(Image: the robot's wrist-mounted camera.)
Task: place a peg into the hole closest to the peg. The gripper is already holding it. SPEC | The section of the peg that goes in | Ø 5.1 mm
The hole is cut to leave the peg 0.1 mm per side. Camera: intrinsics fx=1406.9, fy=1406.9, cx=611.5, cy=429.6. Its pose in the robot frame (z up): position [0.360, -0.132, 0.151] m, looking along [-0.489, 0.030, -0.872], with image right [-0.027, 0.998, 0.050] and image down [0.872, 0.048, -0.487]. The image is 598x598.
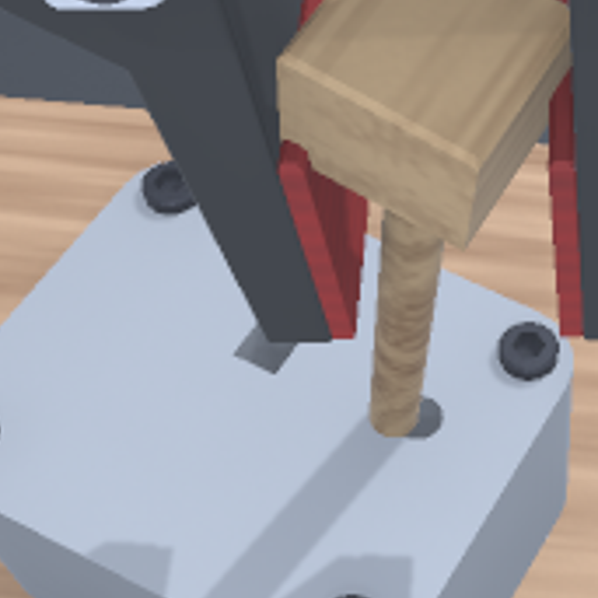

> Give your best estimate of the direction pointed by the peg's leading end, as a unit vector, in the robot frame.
[-0.12, -0.14, -0.98]

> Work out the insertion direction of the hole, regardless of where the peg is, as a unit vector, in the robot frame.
[0.00, 0.00, -1.00]

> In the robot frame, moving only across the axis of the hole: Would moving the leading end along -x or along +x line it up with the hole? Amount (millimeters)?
0.2 mm -x

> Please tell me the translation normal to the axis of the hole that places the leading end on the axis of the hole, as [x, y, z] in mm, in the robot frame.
[-0.2, 2.5, 0.0]

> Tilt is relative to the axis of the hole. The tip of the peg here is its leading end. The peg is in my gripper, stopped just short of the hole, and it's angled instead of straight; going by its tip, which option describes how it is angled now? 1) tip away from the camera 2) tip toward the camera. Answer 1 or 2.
1

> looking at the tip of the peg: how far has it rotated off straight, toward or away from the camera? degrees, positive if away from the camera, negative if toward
+8°
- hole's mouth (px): (418, 417)
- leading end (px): (393, 415)
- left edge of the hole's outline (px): (392, 421)
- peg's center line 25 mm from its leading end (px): (405, 308)
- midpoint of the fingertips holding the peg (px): (463, 250)
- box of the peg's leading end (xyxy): [369, 393, 417, 437]
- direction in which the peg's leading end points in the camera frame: [-0.18, 0.37, 0.91]
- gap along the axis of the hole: 0.6 mm
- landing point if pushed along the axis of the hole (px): (394, 418)
